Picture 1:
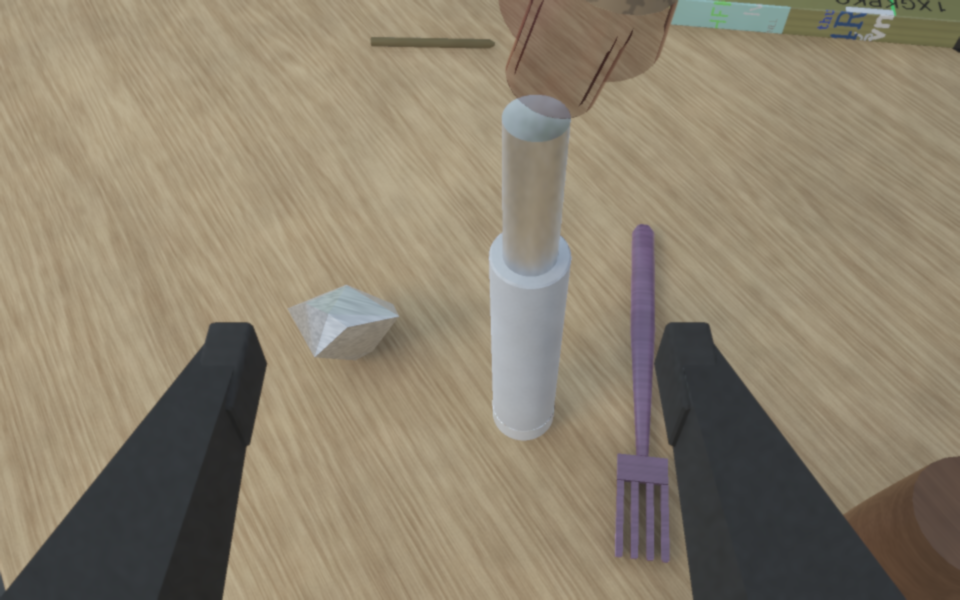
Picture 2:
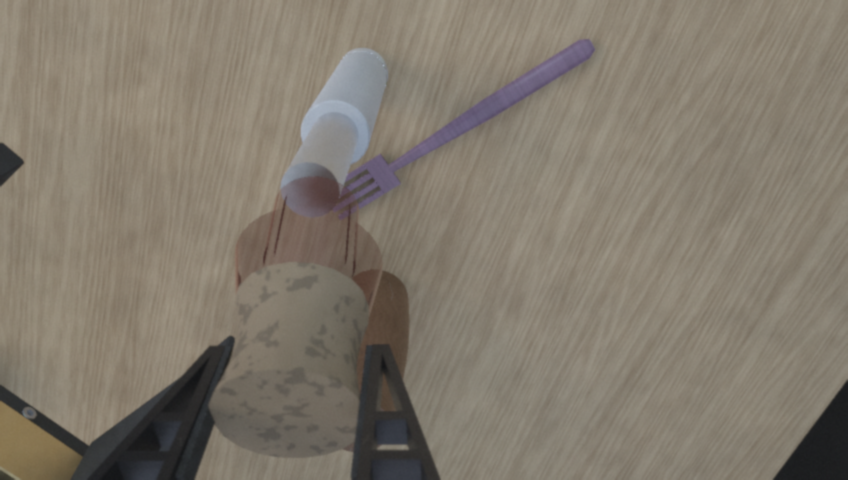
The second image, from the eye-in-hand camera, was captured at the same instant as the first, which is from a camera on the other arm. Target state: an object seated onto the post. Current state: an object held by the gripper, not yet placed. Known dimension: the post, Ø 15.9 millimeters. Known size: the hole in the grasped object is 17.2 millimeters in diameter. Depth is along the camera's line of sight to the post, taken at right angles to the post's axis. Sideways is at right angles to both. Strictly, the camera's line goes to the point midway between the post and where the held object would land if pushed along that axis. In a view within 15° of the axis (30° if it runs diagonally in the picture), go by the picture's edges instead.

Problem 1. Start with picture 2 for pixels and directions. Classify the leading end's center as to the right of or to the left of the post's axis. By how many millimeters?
right, 3.6 mm
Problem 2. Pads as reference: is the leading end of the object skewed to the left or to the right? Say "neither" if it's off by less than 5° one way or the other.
neither
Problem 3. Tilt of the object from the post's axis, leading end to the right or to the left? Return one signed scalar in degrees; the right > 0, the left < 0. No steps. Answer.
-9
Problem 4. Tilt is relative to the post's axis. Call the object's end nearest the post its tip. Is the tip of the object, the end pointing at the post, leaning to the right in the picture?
No
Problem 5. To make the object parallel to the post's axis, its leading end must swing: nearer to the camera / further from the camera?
further
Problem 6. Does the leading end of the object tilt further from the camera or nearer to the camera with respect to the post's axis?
nearer
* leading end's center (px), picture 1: (552, 80)
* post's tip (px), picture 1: (536, 117)
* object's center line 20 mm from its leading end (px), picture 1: (582, 12)
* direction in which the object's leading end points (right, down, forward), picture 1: [-0.22, 0.42, 0.88]
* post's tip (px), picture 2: (310, 190)
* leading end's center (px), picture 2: (317, 209)
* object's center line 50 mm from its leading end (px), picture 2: (295, 369)
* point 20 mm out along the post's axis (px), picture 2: (296, 220)
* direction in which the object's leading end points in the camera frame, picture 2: [-0.03, -0.68, 0.73]
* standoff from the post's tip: 9.4 mm
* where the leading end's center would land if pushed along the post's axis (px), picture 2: (322, 195)
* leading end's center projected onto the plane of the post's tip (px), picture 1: (549, 113)
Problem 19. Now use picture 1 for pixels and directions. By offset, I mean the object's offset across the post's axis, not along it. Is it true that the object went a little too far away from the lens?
Yes
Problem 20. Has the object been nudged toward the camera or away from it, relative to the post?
Away from it
